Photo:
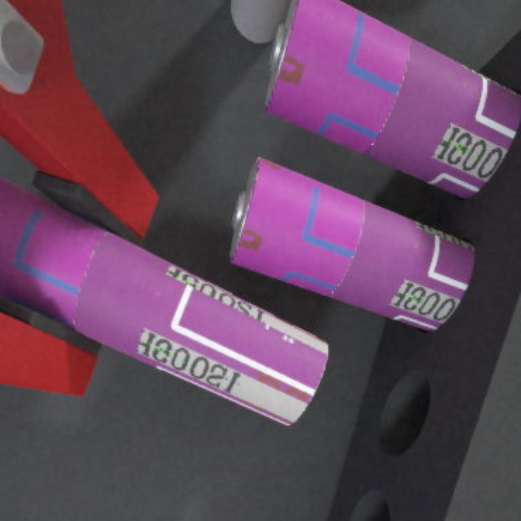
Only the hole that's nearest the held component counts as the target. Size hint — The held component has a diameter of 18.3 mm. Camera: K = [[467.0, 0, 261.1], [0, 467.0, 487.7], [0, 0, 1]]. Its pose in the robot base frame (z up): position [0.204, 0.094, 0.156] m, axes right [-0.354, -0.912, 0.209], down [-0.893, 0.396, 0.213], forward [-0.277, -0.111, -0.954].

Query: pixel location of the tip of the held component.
(306, 384)

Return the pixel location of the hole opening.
(402, 414)

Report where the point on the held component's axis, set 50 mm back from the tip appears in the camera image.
(60, 268)

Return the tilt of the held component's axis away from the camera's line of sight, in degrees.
75°

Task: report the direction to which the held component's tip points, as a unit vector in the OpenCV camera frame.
[0.90, 0.36, 0.25]

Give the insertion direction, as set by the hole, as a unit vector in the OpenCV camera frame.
[0.94, 0.21, 0.25]

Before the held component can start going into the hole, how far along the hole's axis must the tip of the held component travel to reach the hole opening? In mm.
24.6 mm

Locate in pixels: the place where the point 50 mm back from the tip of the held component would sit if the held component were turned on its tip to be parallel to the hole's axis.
(47, 310)

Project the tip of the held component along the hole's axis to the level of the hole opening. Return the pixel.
(410, 414)

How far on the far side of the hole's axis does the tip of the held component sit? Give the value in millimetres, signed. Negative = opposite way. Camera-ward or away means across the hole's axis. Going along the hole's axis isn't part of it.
-3.2

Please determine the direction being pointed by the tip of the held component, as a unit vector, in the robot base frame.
[-0.71, -0.70, 0.02]

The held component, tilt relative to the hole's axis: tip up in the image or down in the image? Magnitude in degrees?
Down, 9°

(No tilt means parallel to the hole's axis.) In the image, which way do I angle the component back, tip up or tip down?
Tip up

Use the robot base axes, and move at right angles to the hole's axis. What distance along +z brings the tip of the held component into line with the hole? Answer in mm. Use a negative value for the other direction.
-3.2

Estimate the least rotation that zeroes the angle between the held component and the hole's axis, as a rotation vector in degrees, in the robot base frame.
[1, -1, 9]
